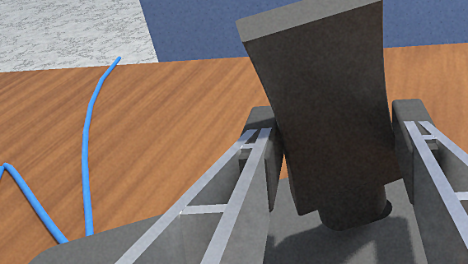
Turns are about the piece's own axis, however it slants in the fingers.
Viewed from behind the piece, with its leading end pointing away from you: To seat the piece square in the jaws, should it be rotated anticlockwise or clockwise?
clockwise
